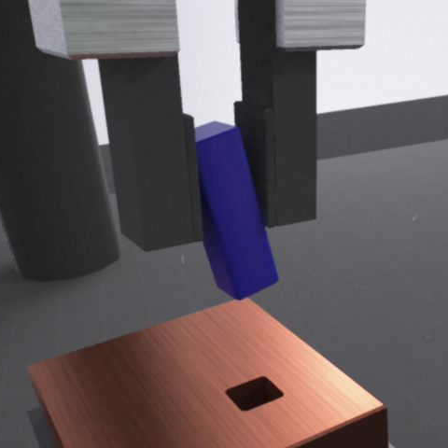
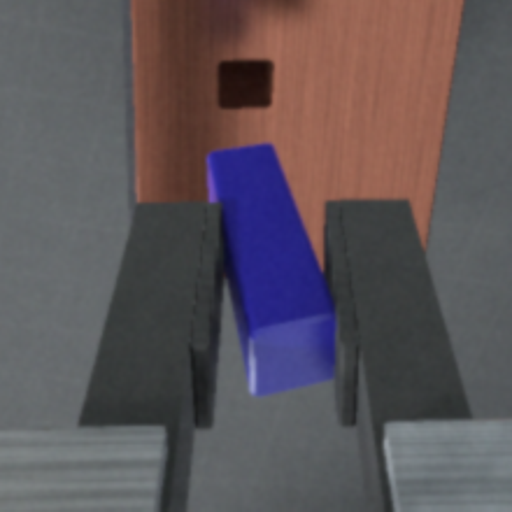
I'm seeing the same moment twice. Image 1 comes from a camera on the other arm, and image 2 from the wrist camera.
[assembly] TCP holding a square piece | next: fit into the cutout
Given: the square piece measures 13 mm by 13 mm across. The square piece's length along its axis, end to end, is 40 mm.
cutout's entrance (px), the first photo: (254, 393)
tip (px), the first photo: (248, 284)
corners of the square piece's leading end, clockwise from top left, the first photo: (218, 287), (256, 269), (278, 281), (239, 301)
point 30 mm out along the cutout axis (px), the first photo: (239, 298)
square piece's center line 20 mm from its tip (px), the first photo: (227, 213)
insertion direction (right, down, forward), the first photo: [0.07, 0.87, 0.49]
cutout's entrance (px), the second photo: (245, 84)
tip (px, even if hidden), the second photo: (241, 173)
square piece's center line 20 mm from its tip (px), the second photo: (264, 249)
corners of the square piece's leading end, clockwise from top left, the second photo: (209, 152), (271, 142), (271, 192), (212, 202)
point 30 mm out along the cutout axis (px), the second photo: (255, 163)
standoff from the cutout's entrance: 33.2 mm
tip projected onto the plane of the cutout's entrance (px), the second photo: (233, 83)
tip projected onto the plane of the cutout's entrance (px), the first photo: (263, 390)
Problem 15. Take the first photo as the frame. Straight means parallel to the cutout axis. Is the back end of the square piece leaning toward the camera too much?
Yes
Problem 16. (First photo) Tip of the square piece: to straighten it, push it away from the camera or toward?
Toward
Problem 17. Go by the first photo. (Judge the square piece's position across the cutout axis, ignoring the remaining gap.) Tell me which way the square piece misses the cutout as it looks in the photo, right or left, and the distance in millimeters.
Right, 2.8 millimeters
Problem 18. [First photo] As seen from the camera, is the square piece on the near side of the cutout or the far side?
far
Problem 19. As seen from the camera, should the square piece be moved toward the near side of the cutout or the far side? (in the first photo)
near
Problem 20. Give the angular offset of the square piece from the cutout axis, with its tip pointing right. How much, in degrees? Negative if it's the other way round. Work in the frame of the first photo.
7
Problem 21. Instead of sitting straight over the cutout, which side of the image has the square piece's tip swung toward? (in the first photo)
Right
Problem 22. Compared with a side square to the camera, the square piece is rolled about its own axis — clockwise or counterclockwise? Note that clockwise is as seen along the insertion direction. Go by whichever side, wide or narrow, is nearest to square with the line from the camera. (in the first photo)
counterclockwise
